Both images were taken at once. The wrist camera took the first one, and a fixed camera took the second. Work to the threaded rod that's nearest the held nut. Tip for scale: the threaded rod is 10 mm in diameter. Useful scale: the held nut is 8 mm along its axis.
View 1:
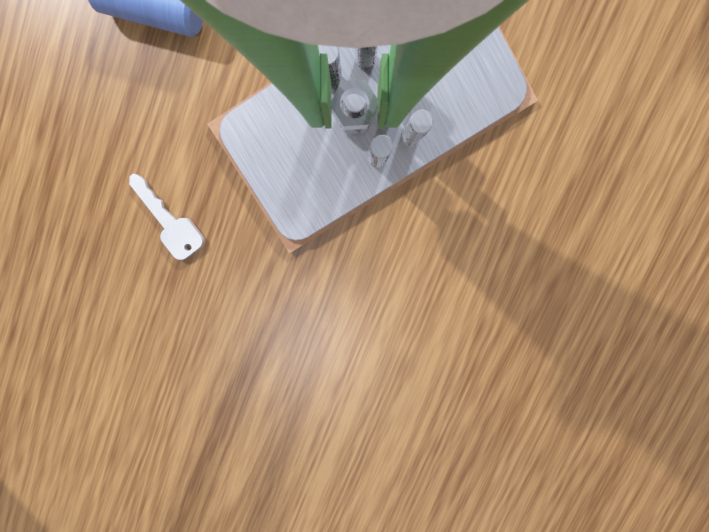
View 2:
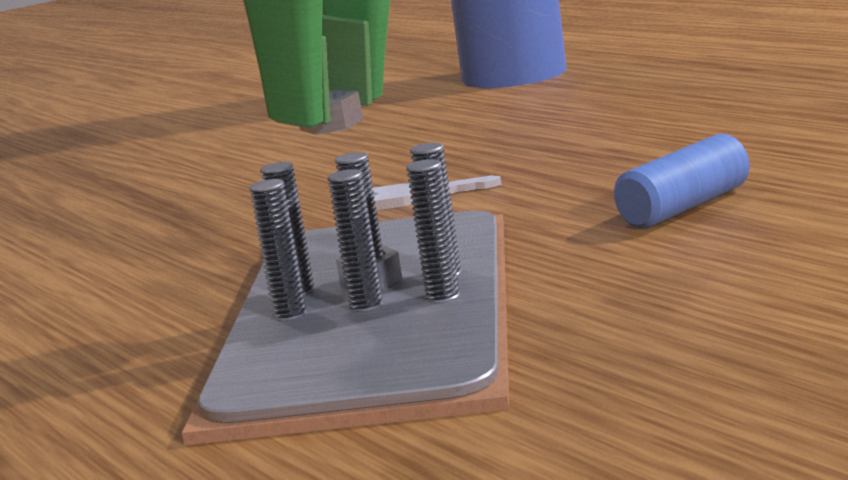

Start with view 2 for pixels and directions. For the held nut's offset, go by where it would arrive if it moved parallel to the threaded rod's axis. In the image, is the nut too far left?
Yes
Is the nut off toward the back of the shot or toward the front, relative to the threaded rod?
Toward the back
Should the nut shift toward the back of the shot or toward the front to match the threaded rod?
Toward the front
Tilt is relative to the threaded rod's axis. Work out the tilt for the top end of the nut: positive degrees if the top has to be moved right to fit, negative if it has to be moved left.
+1.7°
